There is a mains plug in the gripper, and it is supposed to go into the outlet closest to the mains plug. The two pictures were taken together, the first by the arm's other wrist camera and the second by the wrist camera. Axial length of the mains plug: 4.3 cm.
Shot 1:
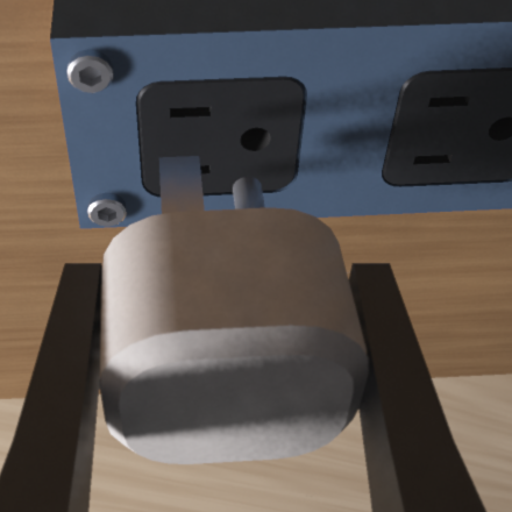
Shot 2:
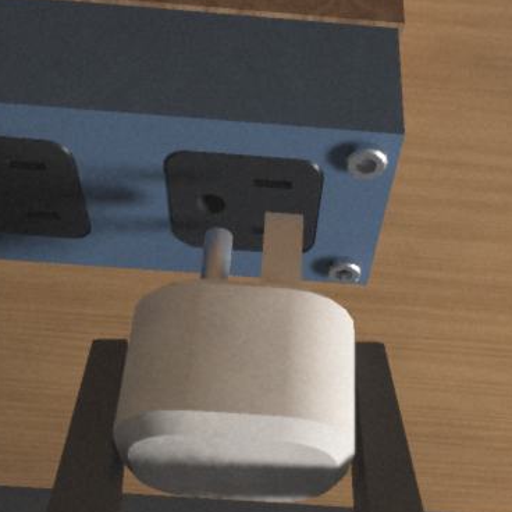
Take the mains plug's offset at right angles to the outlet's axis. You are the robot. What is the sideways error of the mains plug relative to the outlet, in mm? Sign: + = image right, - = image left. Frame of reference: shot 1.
-3 mm
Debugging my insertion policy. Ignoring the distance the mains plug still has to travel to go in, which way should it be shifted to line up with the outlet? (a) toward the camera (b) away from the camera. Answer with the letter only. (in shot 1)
a
